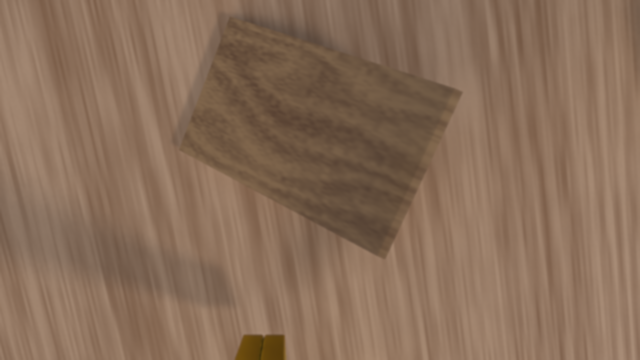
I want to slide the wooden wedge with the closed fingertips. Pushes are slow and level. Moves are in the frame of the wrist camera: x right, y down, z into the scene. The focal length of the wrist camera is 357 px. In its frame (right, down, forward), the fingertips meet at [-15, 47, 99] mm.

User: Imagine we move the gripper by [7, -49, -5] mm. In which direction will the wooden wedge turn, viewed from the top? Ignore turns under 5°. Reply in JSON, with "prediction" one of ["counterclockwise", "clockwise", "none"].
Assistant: {"prediction": "clockwise"}
